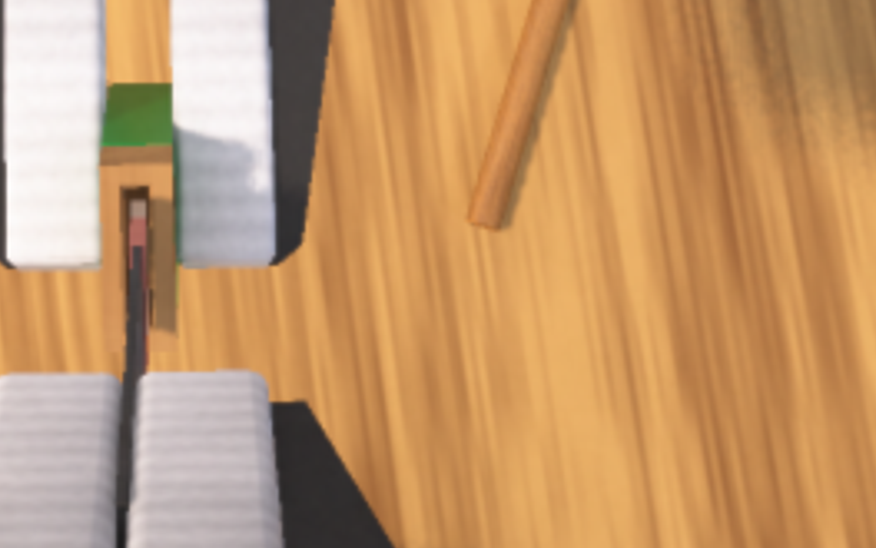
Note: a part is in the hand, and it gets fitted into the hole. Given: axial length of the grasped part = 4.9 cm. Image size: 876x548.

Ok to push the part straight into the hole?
Yes. It's lined up and straight, so push it straight in.
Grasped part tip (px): (140, 266)
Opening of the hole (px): (138, 259)
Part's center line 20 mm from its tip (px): (135, 372)
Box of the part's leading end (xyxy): [131, 200, 149, 332]
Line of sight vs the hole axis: 19°
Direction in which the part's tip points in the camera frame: [0.04, -0.15, 0.99]
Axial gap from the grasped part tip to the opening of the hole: 2 mm
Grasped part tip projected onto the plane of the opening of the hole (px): (141, 259)
